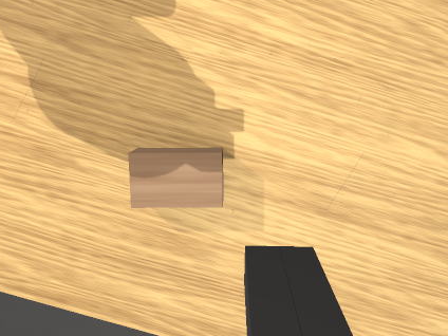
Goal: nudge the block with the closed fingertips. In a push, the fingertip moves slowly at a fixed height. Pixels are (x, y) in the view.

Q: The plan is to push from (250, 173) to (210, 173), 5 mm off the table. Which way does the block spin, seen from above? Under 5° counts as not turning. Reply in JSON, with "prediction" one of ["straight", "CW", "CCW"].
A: {"prediction": "straight"}
